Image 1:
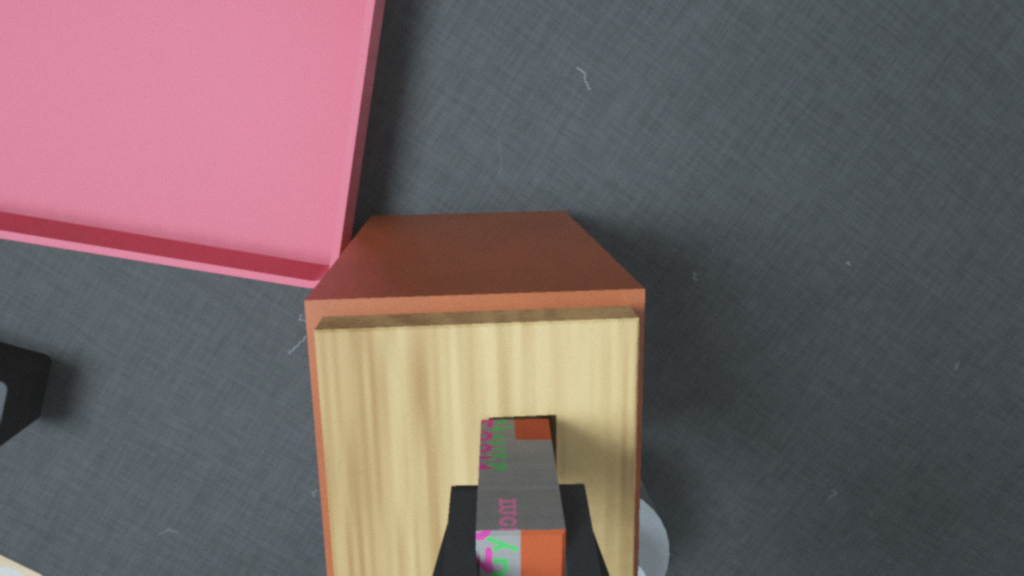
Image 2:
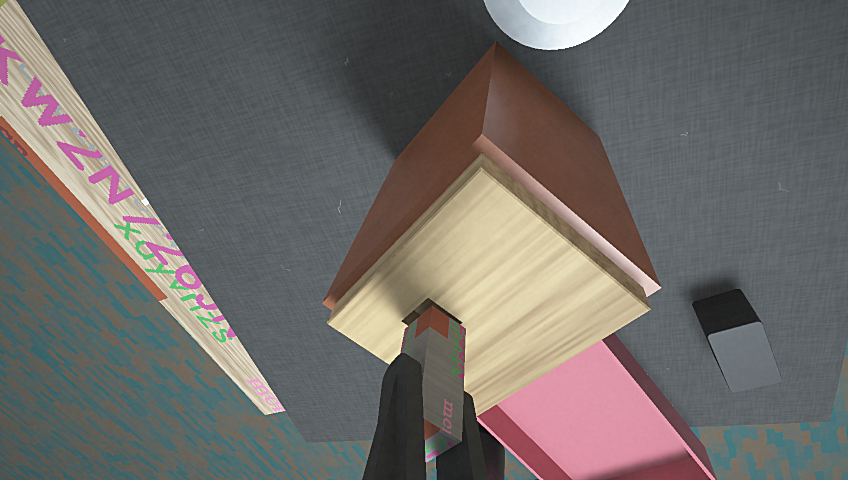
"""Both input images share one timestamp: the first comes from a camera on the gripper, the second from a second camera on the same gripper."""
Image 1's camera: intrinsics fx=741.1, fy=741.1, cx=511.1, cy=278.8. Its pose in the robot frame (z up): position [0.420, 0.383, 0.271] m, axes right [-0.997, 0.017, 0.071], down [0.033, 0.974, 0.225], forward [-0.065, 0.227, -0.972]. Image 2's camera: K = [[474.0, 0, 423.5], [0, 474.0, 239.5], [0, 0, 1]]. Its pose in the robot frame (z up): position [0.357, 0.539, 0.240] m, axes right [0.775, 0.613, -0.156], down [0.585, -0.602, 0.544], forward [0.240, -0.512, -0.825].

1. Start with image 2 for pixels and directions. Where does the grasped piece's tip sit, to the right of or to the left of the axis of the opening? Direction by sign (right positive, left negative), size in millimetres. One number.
1
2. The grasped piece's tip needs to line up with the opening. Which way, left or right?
left
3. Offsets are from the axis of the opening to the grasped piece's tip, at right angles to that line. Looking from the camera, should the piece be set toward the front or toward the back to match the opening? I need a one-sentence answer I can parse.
It should be set toward the front.
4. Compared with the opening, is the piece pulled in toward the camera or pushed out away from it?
Pushed out
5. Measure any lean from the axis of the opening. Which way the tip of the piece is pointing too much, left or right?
It points too much to the left.
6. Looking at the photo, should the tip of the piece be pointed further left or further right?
It should be pointed further right.
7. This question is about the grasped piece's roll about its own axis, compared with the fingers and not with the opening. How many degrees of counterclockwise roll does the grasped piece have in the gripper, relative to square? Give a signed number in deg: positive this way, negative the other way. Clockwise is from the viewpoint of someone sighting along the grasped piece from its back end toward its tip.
0
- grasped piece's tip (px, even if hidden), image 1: [514, 448]
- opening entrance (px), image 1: [523, 447]
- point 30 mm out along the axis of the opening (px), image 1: [538, 528]
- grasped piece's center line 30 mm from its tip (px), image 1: [519, 536]
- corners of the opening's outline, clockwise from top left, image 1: [488, 417], [556, 414], [556, 476], [490, 479]
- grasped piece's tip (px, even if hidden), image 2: [435, 327]
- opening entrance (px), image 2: [431, 321]
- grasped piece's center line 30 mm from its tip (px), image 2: [425, 410]
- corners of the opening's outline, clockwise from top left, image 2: [401, 321], [428, 297], [462, 322], [434, 344]
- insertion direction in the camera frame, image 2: [0.16, -0.54, 0.82]
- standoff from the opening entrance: 1 mm
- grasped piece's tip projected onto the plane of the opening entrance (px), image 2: [435, 325]
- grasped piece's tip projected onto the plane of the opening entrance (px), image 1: [514, 446]
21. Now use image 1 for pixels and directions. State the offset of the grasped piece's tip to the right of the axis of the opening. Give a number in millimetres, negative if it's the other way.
-2
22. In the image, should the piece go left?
No
